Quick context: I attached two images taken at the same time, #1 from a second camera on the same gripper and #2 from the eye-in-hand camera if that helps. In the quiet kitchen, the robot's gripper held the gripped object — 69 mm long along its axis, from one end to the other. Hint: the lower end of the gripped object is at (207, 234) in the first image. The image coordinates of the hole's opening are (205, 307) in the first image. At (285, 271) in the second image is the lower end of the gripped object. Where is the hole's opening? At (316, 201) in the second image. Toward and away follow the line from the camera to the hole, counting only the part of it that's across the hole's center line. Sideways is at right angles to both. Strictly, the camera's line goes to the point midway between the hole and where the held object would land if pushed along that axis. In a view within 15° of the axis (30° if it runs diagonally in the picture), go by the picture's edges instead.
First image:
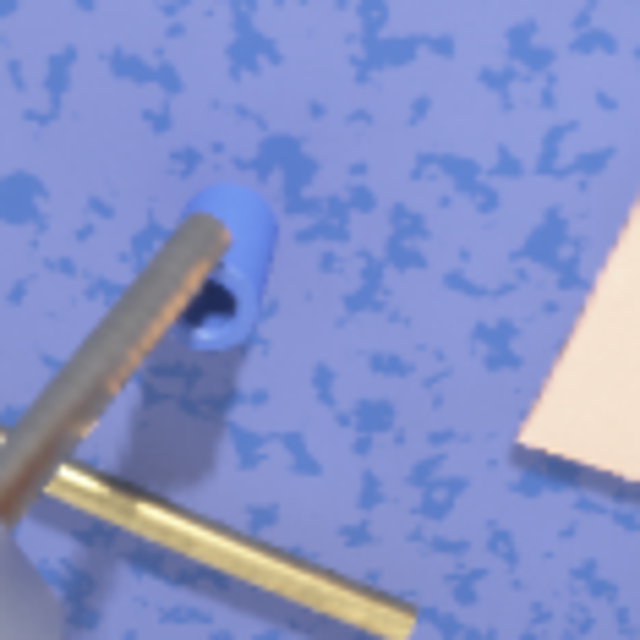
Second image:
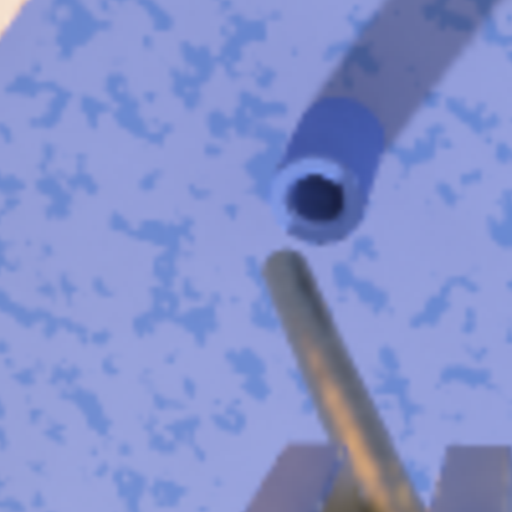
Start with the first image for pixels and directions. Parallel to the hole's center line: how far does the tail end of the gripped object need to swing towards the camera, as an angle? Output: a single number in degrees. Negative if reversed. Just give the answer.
14
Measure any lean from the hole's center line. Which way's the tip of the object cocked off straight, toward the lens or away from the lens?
Toward
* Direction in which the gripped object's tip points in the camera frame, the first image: [0.36, -0.47, 0.81]
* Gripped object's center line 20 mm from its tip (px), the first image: (123, 339)
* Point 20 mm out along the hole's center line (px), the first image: (178, 400)
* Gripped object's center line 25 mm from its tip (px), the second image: (324, 361)
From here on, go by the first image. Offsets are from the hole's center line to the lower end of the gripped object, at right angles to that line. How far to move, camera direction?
10.4 mm away from the camera.
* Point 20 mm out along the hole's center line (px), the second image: (289, 274)
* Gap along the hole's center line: 1.3 mm
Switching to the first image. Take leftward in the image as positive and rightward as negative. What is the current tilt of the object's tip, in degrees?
-15°
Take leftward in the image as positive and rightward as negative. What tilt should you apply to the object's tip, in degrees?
15°
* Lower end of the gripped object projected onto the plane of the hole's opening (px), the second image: (287, 266)
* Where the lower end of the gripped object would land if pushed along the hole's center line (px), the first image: (208, 229)
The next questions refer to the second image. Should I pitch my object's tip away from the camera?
No.
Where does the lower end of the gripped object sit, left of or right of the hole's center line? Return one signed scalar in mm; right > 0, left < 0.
-0.5
